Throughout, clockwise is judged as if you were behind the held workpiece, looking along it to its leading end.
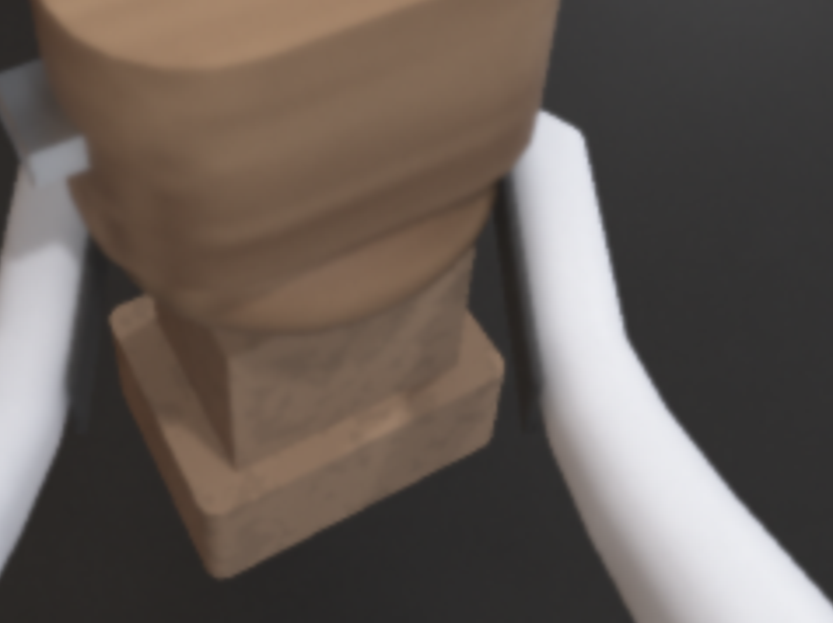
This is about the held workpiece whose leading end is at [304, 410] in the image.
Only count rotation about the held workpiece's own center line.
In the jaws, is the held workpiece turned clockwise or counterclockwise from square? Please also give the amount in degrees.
counterclockwise, 28°

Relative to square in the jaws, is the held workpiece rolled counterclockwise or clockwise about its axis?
counterclockwise

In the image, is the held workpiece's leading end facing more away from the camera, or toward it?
away
